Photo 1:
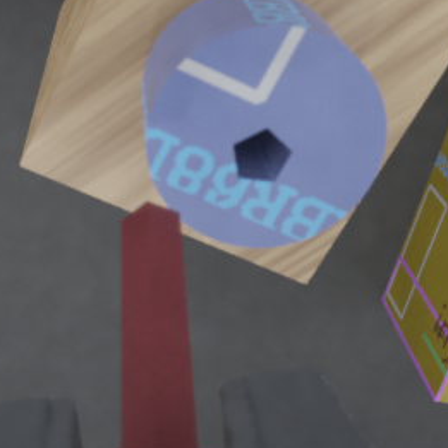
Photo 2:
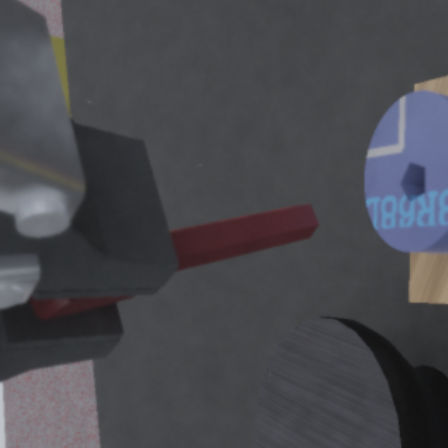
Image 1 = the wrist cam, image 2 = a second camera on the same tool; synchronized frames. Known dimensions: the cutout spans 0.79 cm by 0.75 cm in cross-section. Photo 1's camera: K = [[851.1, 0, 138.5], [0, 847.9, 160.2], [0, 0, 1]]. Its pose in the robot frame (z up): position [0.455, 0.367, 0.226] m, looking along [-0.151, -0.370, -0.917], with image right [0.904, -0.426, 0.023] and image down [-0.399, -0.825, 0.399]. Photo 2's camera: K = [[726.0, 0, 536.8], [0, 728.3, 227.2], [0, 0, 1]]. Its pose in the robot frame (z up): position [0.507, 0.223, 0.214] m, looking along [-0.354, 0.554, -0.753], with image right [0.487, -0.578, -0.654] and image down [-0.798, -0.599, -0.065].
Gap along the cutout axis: 15.0 mm
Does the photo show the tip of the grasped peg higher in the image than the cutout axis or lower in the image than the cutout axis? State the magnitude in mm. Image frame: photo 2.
9.4 mm lower
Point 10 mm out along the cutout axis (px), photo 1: [274, 190]
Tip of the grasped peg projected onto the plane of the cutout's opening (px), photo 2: [372, 225]
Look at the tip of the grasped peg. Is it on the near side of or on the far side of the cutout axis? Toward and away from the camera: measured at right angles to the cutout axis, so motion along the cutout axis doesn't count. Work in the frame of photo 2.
Far side
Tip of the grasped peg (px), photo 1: [152, 223]
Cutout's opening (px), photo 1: [261, 157]
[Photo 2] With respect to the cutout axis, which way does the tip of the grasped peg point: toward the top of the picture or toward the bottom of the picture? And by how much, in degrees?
14° up
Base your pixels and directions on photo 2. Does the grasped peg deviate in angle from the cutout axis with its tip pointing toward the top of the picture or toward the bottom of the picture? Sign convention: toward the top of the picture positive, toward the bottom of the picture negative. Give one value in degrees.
+14
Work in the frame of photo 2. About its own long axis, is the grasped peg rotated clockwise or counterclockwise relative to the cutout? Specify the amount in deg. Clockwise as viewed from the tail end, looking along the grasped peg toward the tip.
18° counterclockwise
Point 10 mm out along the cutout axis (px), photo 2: [370, 175]
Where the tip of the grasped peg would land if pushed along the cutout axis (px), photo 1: [147, 169]
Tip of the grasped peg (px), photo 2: [306, 219]
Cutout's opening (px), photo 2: [413, 181]
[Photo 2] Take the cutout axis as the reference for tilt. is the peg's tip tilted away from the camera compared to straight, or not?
yes
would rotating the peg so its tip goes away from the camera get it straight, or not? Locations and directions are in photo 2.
no
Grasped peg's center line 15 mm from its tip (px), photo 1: [156, 326]
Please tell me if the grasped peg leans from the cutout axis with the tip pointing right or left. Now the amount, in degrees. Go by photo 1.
4° right
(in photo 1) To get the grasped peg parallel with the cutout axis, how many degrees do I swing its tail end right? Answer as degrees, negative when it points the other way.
+4
